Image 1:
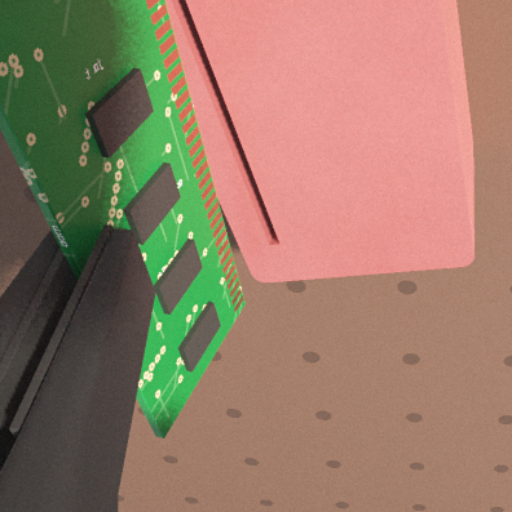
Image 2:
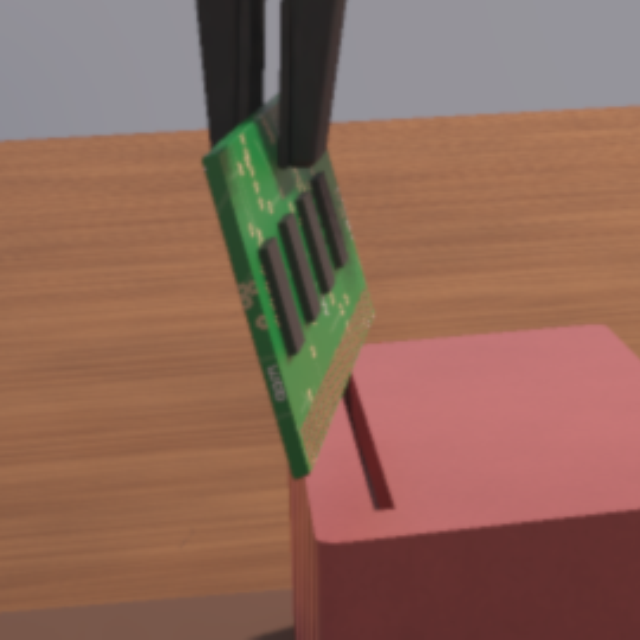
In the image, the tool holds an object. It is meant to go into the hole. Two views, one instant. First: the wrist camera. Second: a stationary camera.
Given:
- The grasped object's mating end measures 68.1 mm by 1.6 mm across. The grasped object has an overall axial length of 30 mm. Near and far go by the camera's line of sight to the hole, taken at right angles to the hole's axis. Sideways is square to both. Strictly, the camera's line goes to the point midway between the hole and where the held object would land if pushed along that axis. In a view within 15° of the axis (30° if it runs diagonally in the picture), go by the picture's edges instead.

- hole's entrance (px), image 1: (206, 70)
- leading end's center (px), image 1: (200, 149)
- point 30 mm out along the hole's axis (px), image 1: (143, 195)
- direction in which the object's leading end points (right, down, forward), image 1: [0.28, -0.72, 0.64]
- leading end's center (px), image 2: (340, 386)
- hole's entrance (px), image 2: (360, 429)
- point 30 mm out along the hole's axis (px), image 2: (350, 156)
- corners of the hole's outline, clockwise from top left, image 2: (334, 370), (350, 369), (394, 506), (373, 508)
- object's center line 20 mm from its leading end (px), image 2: (288, 205)
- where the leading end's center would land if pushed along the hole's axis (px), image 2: (342, 450)
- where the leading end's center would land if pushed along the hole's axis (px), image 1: (211, 124)
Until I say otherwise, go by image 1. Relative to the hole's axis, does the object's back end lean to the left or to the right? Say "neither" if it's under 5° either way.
left
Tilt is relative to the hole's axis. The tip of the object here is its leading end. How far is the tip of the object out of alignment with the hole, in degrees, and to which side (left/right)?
10 degrees, right
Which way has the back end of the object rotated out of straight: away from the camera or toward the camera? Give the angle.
Away from the camera, 9°
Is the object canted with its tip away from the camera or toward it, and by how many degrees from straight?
Tip toward the camera, 9°
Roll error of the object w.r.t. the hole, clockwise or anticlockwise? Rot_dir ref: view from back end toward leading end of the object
clockwise
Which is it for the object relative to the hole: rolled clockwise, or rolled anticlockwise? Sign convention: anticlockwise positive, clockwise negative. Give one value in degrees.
-9
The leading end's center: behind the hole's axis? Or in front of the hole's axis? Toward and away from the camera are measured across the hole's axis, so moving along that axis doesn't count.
behind
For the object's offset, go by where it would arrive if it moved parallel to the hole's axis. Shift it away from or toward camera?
Toward
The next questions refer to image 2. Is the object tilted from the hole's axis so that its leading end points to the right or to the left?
right
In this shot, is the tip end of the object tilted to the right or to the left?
It's tilted to the right.
